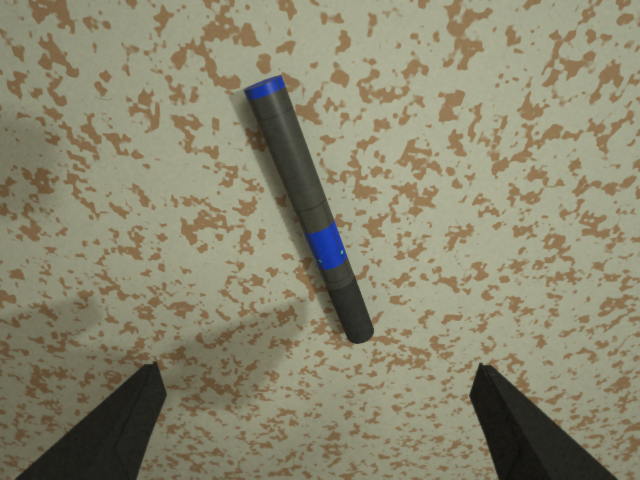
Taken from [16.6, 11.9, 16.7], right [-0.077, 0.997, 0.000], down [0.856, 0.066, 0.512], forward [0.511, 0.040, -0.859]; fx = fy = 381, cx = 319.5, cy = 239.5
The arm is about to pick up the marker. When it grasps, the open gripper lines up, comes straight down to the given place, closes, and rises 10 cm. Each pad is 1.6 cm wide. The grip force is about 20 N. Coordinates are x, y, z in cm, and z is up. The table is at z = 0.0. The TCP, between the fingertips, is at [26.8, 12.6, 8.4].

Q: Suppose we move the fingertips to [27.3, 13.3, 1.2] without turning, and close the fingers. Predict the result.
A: It slips out of the fingers as they lift.

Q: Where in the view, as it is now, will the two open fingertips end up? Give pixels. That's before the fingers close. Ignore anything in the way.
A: [229, 266] and [434, 266]

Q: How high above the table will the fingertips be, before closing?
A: 1.2 cm
